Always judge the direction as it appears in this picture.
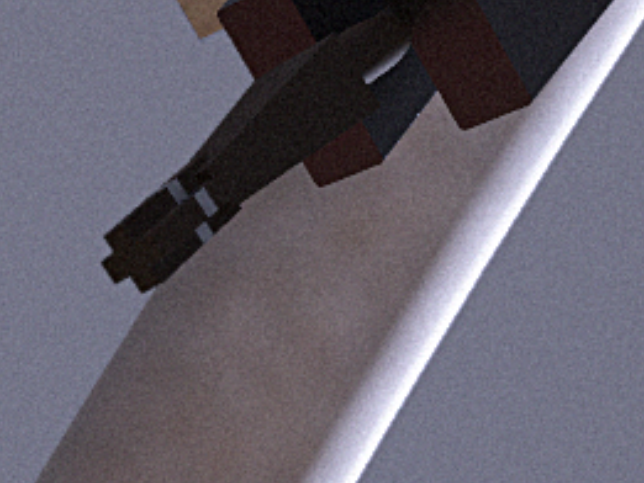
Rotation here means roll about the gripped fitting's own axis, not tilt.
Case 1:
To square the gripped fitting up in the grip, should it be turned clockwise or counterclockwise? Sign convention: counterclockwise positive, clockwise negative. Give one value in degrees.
-6
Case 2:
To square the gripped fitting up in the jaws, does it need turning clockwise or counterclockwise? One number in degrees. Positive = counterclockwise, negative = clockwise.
-6
